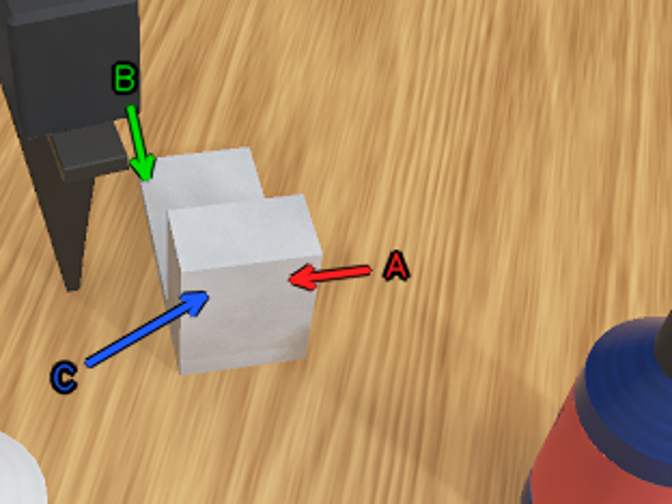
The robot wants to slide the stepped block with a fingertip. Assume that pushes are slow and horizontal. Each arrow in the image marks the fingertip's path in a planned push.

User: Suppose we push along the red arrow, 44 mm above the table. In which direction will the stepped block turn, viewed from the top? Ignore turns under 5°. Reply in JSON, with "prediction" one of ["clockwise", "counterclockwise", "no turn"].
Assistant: {"prediction": "clockwise"}
